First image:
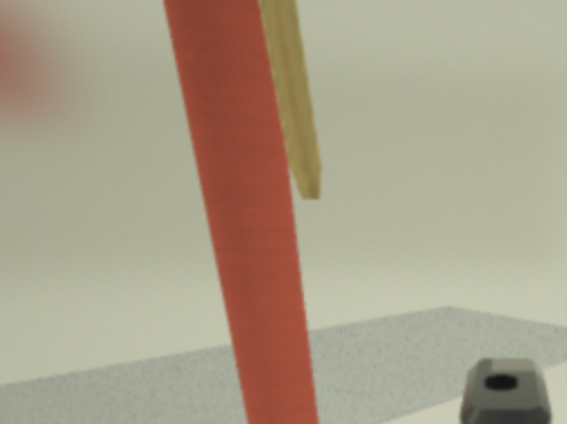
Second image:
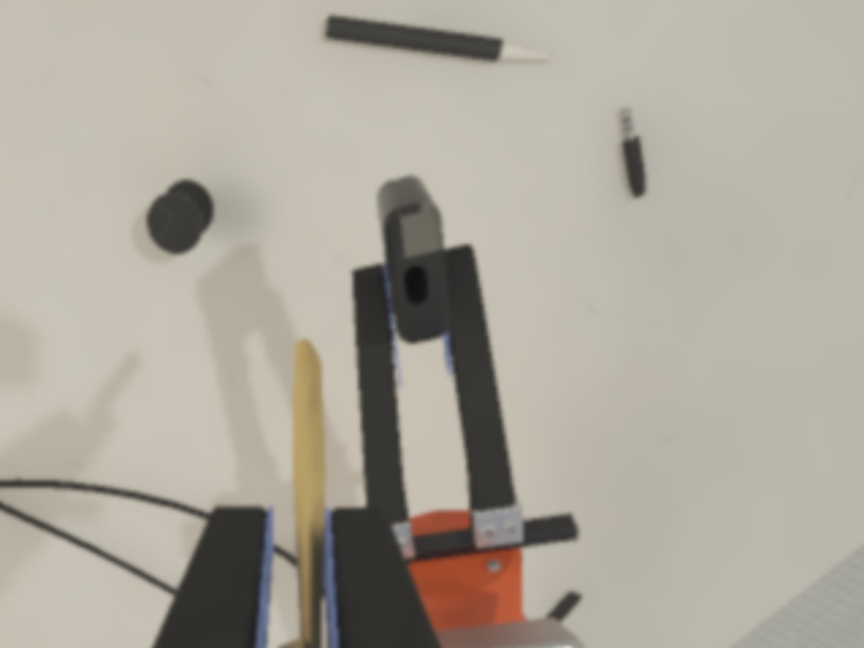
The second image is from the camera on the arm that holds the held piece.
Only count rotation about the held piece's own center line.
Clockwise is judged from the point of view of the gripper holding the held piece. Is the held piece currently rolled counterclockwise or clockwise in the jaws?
counterclockwise
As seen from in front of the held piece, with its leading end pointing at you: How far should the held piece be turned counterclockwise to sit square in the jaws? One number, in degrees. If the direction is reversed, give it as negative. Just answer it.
31
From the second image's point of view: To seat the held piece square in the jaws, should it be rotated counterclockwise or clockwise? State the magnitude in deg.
clockwise, 31°
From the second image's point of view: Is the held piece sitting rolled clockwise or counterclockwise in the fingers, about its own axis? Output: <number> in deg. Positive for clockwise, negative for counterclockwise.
-31
